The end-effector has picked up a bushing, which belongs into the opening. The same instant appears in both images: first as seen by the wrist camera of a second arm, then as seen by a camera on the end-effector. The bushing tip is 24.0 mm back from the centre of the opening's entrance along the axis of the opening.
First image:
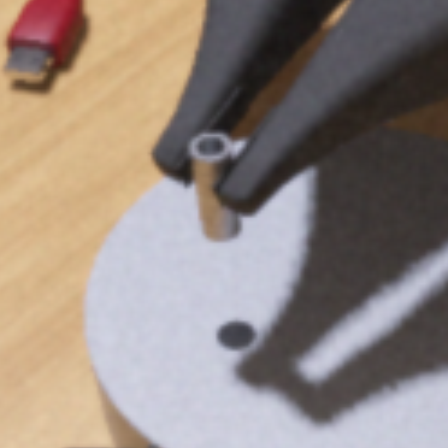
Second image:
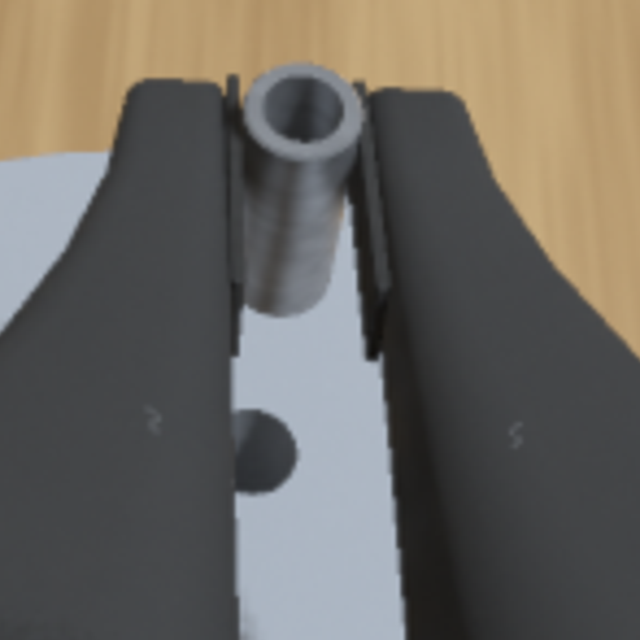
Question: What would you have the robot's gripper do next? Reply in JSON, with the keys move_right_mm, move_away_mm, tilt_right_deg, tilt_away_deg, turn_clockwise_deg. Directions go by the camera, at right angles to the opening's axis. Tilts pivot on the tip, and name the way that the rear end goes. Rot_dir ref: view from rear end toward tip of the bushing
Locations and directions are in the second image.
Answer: {"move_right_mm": 0.1, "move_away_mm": -0.1, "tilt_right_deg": 0, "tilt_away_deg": 0, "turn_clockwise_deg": 0}
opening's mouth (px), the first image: (235, 335)
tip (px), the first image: (221, 227)
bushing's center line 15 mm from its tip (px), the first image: (211, 152)
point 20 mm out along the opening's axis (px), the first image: (224, 246)
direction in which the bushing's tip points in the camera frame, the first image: [-0.05, 0.61, 0.79]
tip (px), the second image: (278, 270)
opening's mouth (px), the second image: (251, 451)
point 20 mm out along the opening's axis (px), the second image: (274, 306)
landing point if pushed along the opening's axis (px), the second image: (250, 449)
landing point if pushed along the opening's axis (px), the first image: (235, 335)
